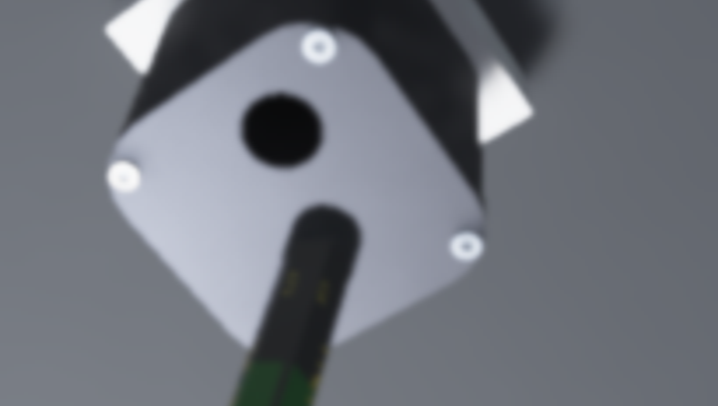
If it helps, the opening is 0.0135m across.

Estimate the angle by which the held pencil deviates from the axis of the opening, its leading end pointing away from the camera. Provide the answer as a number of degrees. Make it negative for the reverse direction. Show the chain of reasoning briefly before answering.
Leading end at (328,230)
30 mm back along its center line: (283,367)
If it were straight, that would be at (311,362)
The difference has a component of 11.0 px further from the camera
At about 6.45 px/mm, that's 11.0 / 6.45 = 1.7 mm
Its back end leans asin(1.7 / 30) = 3° that way, so its leading end points nearer to the camera
Final answer: -3
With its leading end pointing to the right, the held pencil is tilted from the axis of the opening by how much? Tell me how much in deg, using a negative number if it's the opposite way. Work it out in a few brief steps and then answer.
Leading end at (328,230)
30 mm back along its center line: (283,367)
If it were straight, that would be at (311,362)
The difference has a component of 26.0 px to the left
At about 8.15 px/mm, that's 26.0 / 8.15 = 3.2 mm
Its back end leans asin(3.2 / 30) = 6° that way, so its leading end points to the right
Final answer: 6
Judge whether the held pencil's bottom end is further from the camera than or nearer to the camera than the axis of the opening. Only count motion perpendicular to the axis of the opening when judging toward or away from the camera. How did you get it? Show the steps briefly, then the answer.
Leading end at (328,230), opening at (281,131)
Gap along the axis ≈ 29.6 mm
Pushed straight in, it lands at (341,129)
Its miss has a component of 11.9 px nearer to the camera
Scale that way ≈ 5.82 px/mm
Offset = 11.9 / 5.82 = 2.0 mm
Final answer: Nearer
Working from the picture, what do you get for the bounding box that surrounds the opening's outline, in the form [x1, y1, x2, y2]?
[239, 91, 324, 169]
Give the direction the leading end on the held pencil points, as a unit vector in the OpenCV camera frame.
[0.22, -0.68, 0.70]
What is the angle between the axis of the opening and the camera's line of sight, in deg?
28°
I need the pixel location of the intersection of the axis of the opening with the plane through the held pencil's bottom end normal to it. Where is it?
(261,232)
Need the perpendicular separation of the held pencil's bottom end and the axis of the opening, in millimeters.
9.3 mm
